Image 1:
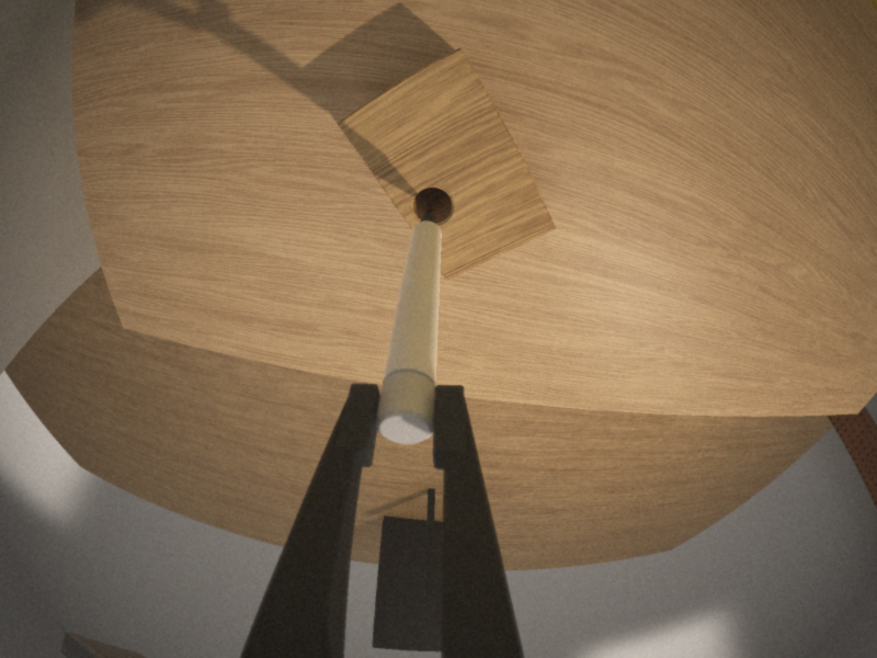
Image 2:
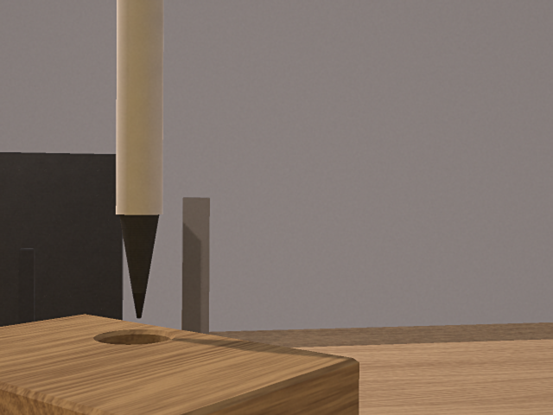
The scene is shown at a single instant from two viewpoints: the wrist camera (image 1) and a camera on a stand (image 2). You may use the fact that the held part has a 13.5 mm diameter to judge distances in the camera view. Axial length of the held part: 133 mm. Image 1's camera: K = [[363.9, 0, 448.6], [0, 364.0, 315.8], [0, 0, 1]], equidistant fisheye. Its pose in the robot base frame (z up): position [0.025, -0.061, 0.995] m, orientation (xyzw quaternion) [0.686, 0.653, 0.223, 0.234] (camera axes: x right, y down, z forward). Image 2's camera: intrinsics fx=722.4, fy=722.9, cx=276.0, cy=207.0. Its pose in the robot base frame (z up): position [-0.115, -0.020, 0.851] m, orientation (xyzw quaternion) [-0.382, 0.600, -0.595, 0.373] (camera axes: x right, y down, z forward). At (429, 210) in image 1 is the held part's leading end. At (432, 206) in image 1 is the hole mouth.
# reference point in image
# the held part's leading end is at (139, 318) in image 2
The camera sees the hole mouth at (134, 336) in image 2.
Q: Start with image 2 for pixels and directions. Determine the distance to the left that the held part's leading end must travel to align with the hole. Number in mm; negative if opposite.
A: 1

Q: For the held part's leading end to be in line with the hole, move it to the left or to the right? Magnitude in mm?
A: Left, 1 mm
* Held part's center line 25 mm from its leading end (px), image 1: (427, 229)
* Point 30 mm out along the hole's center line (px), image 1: (429, 229)
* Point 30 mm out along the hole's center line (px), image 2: (135, 234)
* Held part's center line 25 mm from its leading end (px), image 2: (139, 232)
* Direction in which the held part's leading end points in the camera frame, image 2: [-0.01, 1.00, 0.01]
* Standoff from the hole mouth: 5 mm
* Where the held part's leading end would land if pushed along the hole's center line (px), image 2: (138, 336)
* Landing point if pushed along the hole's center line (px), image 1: (430, 206)
